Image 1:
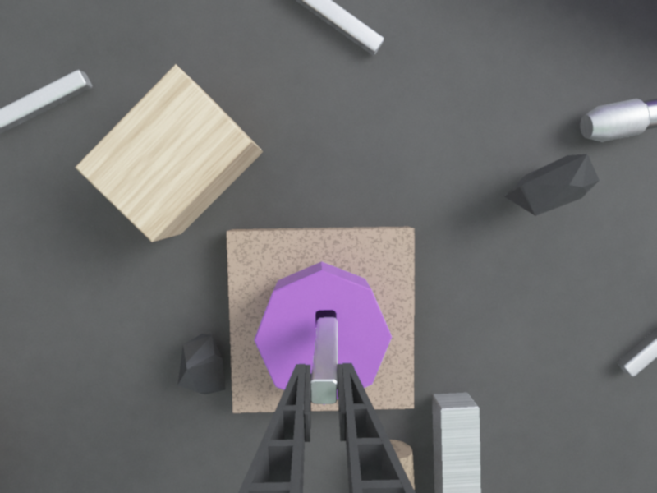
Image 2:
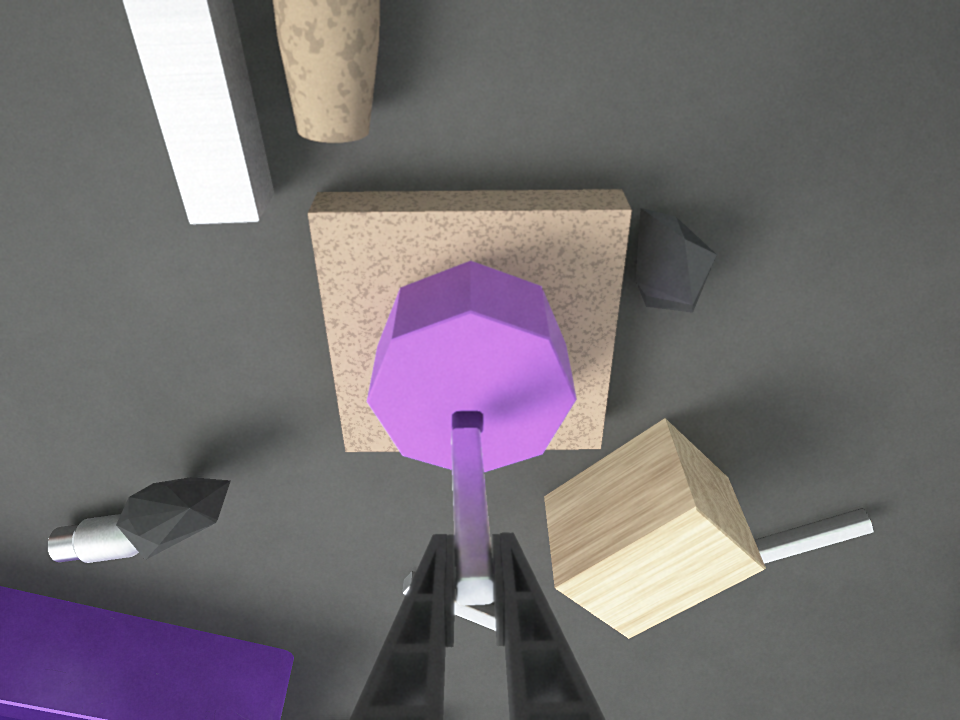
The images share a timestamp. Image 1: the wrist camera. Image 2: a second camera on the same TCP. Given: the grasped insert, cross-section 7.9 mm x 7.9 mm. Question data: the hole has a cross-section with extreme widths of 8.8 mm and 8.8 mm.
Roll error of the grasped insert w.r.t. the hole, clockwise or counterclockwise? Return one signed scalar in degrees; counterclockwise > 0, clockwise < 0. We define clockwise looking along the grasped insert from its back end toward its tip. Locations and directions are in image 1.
0
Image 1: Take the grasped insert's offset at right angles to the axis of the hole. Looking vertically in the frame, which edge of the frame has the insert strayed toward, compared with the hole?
The bottom edge
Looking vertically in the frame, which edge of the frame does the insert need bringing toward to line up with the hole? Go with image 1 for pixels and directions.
The top edge
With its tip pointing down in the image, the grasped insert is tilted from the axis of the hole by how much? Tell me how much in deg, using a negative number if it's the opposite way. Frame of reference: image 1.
-6
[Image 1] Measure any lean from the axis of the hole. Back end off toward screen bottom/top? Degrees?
Toward screen bottom, 6°
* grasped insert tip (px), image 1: (327, 326)
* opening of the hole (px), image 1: (325, 320)
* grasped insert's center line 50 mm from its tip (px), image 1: (324, 387)
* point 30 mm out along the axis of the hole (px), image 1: (327, 342)
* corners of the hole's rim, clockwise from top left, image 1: (314, 310), (336, 309), (336, 330), (315, 331)
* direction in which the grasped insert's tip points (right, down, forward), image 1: [0.02, -0.19, 0.98]
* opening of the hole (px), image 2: (467, 423)
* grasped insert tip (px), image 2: (465, 439)
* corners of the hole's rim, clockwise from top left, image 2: (451, 411), (483, 410), (483, 434), (452, 435)
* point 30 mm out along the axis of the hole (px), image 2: (467, 503)
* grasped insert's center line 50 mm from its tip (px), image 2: (474, 581)
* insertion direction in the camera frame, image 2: [-0.01, -0.58, 0.81]
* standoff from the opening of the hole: 7.5 mm
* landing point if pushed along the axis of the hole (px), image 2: (465, 421)
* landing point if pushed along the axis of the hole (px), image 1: (327, 322)
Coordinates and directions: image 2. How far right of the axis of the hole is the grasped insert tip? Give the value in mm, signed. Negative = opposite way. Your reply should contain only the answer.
-0.6
